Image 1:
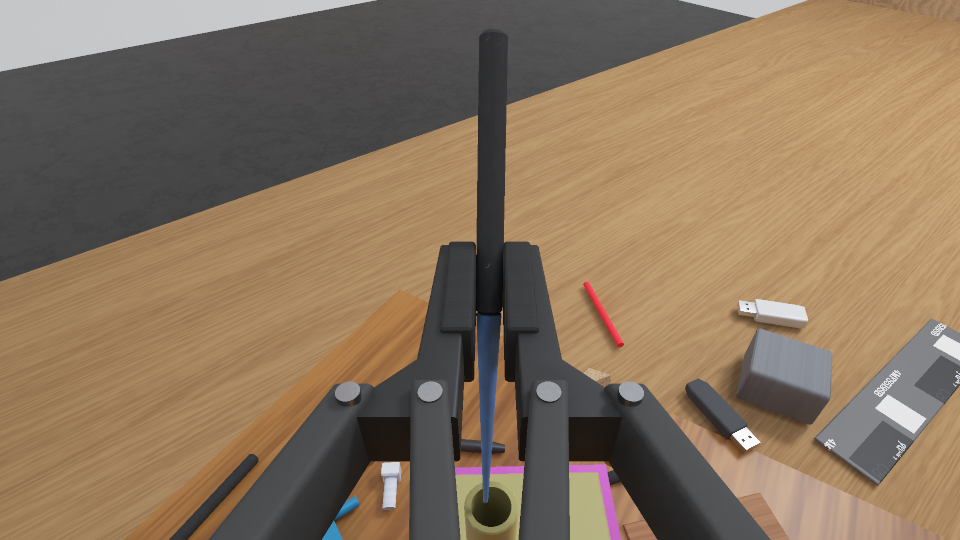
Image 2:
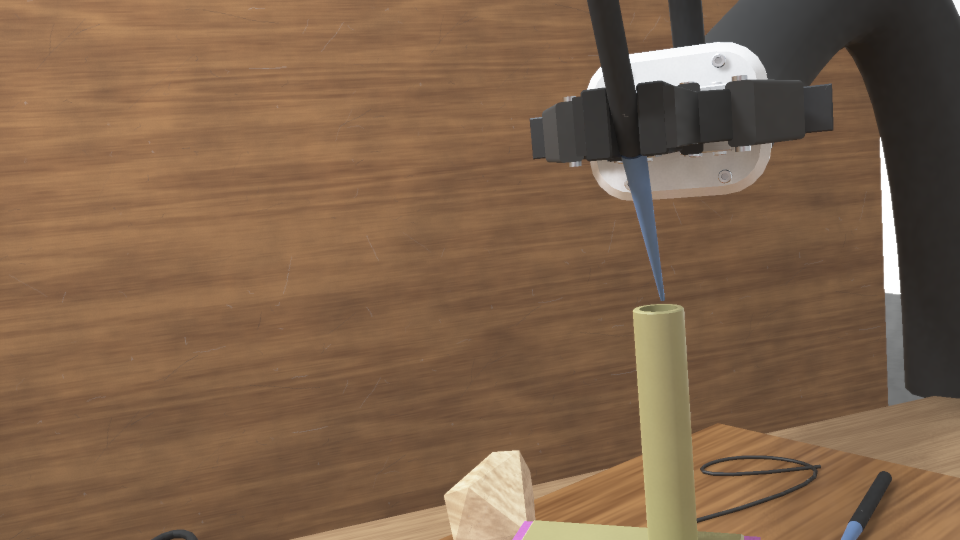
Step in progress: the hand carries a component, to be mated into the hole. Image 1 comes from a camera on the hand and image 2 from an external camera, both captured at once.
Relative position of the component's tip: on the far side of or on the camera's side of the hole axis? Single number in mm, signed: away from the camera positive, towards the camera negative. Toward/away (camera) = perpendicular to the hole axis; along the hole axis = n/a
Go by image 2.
-0.3

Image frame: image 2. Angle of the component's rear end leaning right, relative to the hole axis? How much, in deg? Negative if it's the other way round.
-6

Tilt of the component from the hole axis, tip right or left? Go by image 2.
Right

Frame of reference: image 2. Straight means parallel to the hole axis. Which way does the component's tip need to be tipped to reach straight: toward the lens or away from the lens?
Toward the lens, by 33°.

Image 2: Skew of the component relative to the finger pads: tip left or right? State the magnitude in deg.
1° right
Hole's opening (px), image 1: (491, 506)
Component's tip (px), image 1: (485, 501)
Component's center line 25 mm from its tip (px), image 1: (487, 415)
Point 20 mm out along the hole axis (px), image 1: (491, 470)
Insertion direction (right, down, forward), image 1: [0.00, 0.75, 0.66]
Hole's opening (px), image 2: (658, 308)
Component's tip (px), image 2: (662, 299)
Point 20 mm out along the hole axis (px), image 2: (654, 243)
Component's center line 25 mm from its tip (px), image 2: (649, 235)
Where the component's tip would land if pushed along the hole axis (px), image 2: (663, 308)
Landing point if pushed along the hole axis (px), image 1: (485, 505)
